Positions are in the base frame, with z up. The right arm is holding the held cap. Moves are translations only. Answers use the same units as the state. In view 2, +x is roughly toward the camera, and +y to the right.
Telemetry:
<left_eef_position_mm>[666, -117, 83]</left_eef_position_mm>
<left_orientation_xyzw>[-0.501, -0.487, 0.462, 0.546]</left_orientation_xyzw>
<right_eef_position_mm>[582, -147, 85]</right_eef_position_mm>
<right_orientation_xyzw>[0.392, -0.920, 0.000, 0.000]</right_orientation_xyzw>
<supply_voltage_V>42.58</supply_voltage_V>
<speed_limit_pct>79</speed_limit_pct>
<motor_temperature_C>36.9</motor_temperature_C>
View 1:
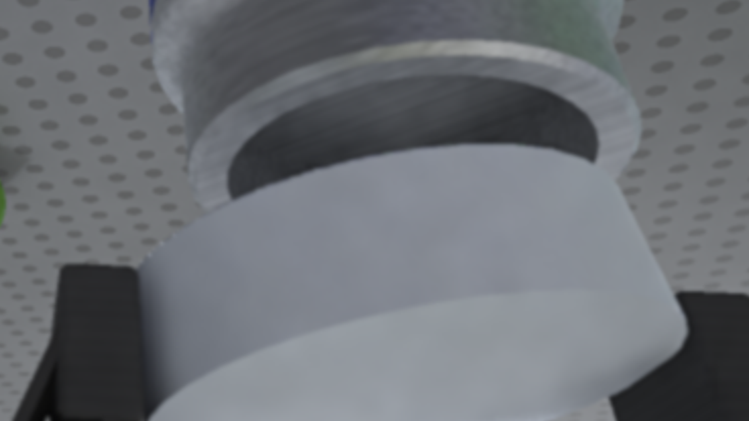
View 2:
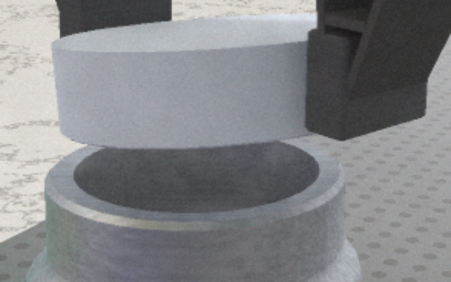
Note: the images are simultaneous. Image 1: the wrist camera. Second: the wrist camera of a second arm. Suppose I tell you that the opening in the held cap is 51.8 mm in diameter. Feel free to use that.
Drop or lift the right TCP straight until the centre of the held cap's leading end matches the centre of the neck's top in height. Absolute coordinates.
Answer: [582, -147, 74]
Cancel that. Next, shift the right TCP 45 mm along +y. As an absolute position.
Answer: [582, -102, 85]
